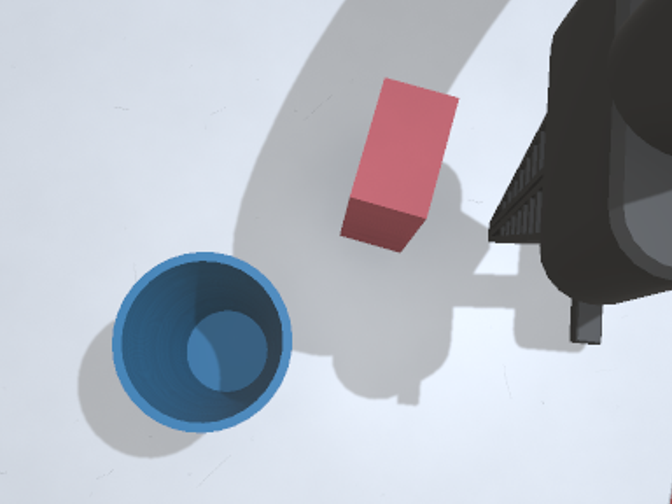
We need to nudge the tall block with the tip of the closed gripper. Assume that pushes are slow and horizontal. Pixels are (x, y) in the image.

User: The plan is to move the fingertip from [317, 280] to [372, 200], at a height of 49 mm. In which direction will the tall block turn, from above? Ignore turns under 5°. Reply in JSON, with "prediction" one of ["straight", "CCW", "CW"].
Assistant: {"prediction": "straight"}
